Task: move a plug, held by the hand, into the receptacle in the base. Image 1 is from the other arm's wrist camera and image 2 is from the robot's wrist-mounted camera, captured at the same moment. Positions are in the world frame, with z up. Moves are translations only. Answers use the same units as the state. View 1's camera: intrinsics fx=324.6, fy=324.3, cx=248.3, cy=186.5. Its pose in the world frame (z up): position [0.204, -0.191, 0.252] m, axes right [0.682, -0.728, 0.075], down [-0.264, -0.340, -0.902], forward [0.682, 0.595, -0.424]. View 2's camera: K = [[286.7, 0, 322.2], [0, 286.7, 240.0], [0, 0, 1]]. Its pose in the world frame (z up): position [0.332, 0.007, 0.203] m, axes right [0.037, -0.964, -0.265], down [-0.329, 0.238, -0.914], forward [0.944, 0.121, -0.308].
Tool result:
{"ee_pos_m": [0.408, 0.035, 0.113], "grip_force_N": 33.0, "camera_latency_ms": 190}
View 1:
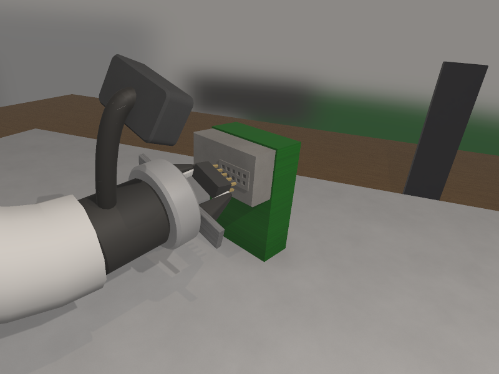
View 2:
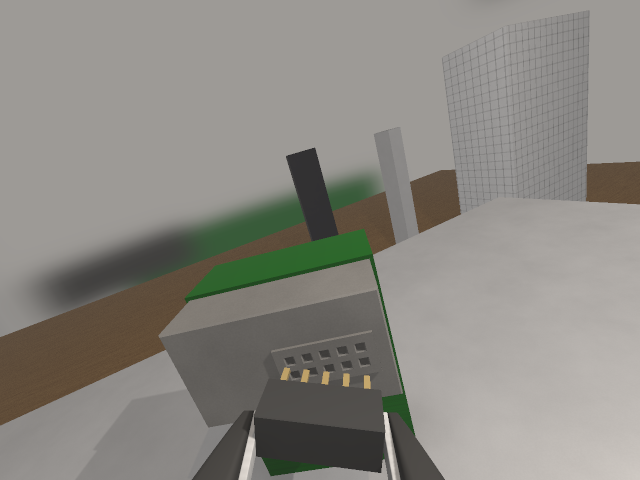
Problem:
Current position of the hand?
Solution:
[0.408, 0.035, 0.113]

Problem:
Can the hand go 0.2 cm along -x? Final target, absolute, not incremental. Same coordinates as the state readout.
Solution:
[0.406, 0.035, 0.113]
